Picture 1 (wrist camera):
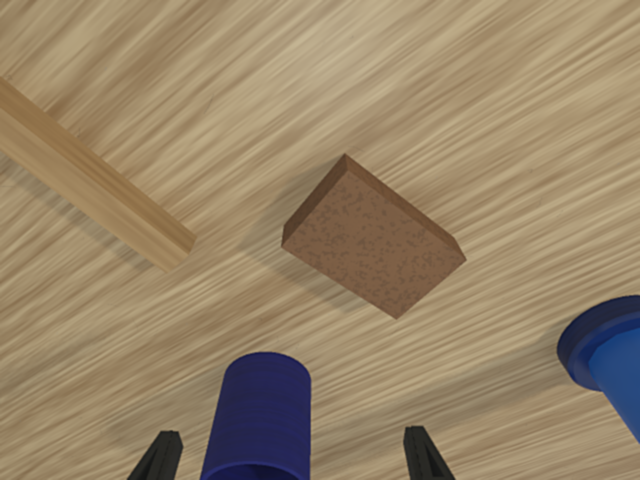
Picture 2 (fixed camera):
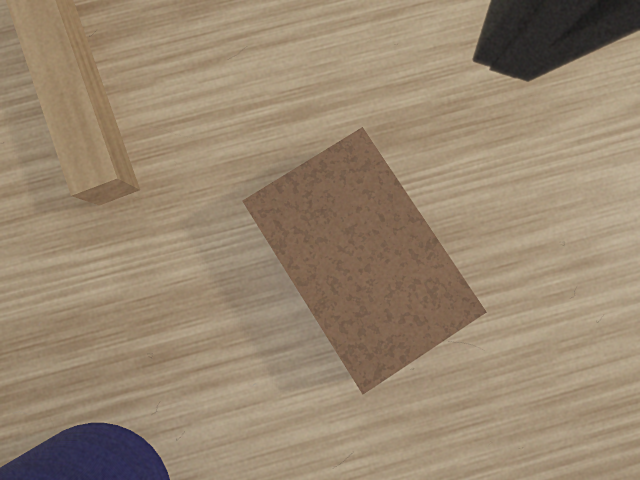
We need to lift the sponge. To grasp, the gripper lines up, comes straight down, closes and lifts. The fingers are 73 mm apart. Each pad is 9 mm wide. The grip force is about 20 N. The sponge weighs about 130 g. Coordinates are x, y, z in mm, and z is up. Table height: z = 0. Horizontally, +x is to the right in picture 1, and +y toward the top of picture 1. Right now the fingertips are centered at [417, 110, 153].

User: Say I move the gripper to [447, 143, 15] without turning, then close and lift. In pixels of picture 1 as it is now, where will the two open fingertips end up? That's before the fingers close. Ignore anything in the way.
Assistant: [291, 177] and [417, 175]

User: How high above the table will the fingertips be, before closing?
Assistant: 15 mm

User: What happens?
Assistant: A finger catches its edge, and pushes it aside.
